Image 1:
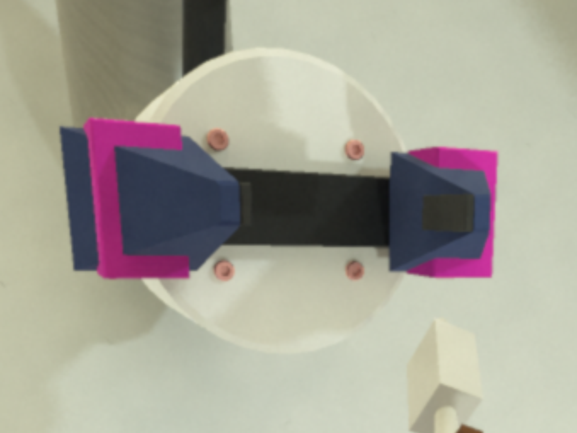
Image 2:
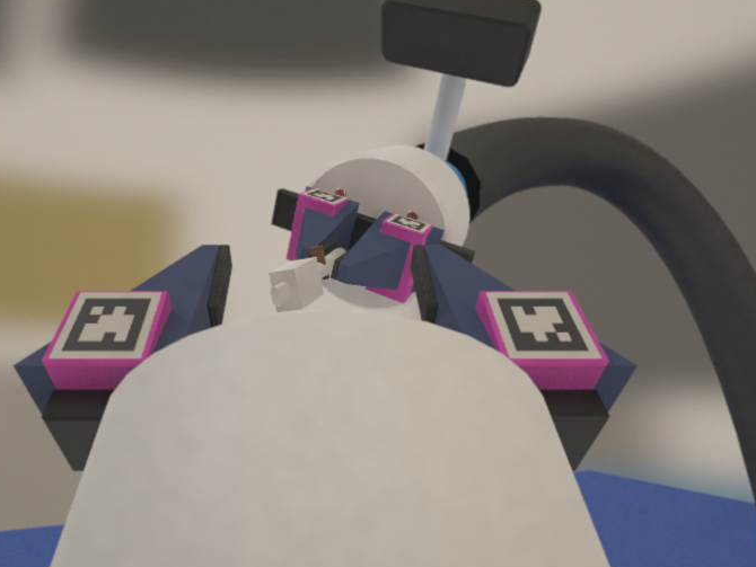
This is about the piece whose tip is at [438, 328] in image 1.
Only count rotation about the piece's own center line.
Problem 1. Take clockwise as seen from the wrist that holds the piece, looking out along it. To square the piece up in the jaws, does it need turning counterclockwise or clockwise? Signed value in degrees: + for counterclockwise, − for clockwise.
28

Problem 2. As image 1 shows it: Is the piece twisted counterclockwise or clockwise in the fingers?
clockwise

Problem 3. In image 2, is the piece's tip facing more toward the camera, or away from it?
toward

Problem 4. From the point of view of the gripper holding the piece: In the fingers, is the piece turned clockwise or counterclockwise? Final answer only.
clockwise
